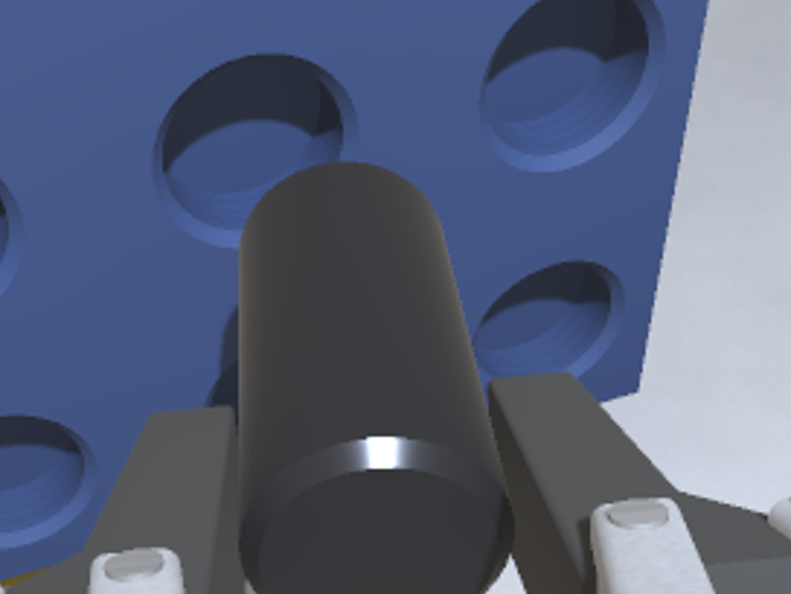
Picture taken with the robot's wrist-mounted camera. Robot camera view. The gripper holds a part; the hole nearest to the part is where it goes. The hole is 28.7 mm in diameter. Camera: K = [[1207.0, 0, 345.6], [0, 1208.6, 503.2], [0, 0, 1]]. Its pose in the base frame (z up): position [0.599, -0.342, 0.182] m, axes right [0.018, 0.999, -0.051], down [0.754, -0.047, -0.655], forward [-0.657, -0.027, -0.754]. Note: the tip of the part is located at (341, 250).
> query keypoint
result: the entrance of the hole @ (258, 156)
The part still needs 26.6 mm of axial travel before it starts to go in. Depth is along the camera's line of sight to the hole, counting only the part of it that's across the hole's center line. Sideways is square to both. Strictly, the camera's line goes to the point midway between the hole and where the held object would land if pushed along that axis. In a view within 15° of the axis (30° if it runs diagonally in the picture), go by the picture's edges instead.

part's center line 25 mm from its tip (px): (354, 355)
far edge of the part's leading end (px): (374, 317)
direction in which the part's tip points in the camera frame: [-0.07, -0.67, 0.74]
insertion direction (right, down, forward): [-0.33, -0.70, 0.63]
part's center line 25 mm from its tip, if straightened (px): (406, 364)
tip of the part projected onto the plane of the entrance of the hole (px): (283, 151)

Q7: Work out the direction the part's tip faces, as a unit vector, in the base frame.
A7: [-0.99, -0.05, -0.11]

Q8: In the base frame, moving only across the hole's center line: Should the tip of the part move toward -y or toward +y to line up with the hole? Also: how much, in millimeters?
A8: -y, 4 mm

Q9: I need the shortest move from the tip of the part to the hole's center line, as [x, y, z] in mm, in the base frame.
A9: [1.3, -3.9, 0.0]

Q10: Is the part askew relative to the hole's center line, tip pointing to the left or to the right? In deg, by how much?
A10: right, 12°

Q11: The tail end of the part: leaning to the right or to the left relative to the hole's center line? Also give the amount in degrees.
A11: left, 12°

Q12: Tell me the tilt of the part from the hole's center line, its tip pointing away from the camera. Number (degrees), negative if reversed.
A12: 12
